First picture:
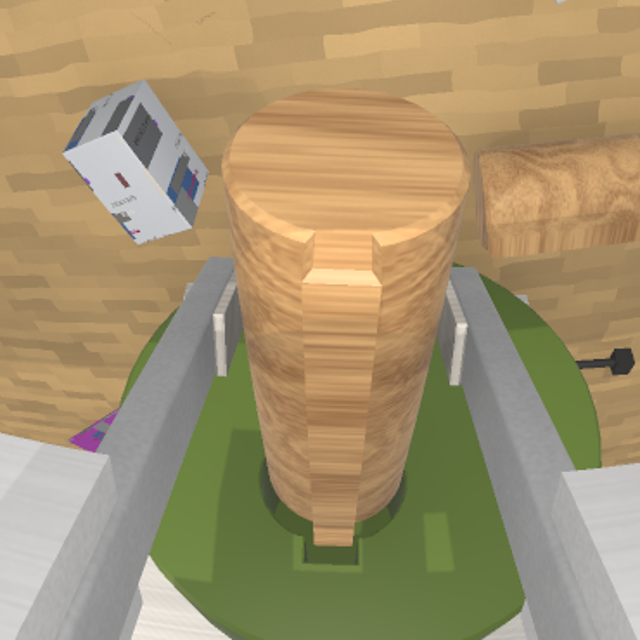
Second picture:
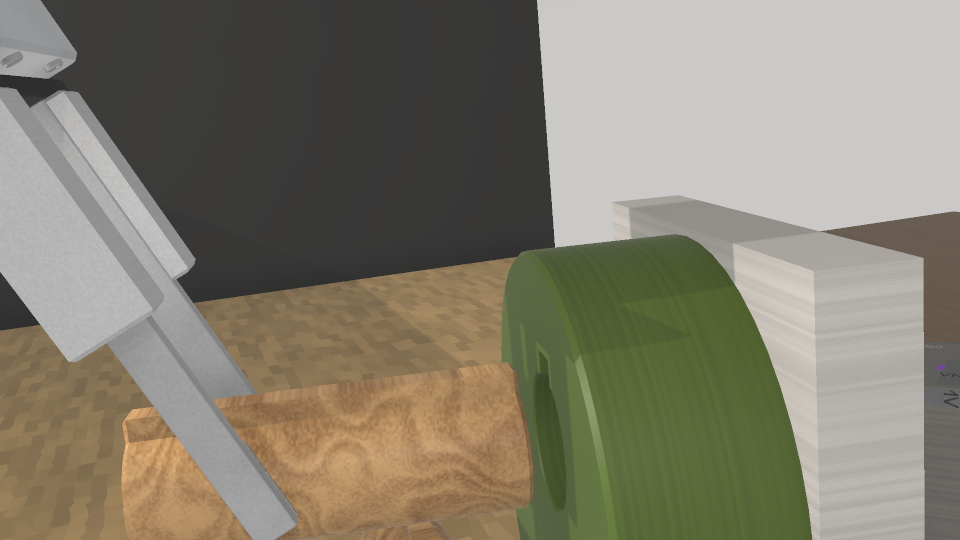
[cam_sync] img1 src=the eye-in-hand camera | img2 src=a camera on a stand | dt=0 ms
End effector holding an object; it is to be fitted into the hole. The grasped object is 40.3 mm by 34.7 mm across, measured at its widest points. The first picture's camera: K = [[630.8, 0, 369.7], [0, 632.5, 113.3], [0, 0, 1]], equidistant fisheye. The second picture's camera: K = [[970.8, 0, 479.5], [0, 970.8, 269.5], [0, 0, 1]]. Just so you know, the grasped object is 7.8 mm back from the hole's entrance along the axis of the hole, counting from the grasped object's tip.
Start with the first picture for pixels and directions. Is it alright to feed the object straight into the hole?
Yes. It's lined up and straight, so slide it straight in.
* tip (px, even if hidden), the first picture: (335, 466)
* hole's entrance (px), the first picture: (333, 477)
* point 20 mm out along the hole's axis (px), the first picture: (333, 446)
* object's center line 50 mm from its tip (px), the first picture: (338, 367)
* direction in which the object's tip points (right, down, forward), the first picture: [-0.06, 0.82, 0.57]
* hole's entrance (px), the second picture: (548, 441)
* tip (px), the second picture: (520, 444)
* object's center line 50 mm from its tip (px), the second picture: (342, 468)
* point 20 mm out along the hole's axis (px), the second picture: (478, 450)
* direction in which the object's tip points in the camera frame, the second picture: [0.98, -0.11, 0.13]
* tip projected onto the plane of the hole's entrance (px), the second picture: (548, 440)
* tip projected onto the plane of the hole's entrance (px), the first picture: (335, 477)
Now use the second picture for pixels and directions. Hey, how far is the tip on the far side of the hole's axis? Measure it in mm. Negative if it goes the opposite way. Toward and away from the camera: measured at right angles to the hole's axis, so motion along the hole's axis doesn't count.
0.5
